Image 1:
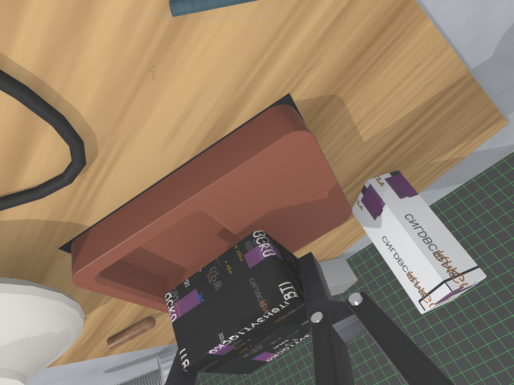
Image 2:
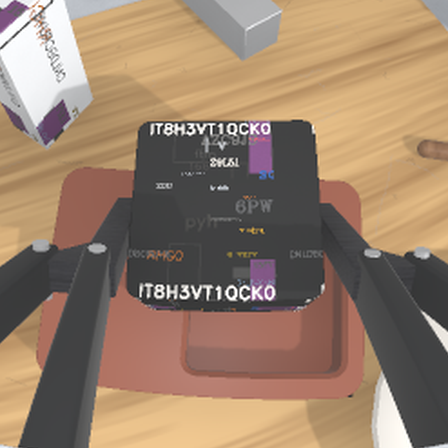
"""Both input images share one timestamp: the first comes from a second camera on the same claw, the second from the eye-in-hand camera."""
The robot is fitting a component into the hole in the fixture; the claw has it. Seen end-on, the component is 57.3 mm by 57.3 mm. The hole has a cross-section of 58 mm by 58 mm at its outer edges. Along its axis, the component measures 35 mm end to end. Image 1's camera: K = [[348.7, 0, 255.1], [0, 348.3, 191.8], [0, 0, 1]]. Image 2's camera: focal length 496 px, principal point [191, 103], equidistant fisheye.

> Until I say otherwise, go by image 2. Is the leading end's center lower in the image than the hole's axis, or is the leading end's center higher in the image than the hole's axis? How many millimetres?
higher, 22.6 mm
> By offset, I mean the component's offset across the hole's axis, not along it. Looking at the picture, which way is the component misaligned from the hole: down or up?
Up
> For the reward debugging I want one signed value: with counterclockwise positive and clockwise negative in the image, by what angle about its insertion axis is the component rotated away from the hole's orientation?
2°
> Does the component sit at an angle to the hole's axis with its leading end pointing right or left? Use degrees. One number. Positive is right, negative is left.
3
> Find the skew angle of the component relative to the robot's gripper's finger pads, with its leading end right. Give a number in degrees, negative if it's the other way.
5
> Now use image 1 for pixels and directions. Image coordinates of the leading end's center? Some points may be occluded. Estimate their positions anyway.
[240, 278]
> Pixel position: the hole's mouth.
[185, 265]
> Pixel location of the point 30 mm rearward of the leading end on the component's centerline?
[263, 332]
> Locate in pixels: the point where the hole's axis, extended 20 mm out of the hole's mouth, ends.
[194, 302]
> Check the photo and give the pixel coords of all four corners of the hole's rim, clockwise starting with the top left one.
[94, 278], [200, 211], [258, 254], [174, 305]
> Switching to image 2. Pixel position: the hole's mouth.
[268, 297]
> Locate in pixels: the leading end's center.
[227, 234]
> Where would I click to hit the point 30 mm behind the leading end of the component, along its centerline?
[226, 209]
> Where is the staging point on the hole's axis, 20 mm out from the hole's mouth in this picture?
[275, 289]
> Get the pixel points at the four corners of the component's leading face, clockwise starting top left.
[154, 162], [301, 161], [307, 310], [144, 309]
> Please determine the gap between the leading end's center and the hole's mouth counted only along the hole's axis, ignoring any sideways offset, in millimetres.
10.3 mm
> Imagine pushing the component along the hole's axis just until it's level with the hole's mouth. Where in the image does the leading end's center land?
[225, 240]
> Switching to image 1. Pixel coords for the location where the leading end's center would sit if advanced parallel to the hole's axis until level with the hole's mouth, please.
[234, 261]
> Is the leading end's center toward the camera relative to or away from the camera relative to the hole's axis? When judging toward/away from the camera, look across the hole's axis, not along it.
away
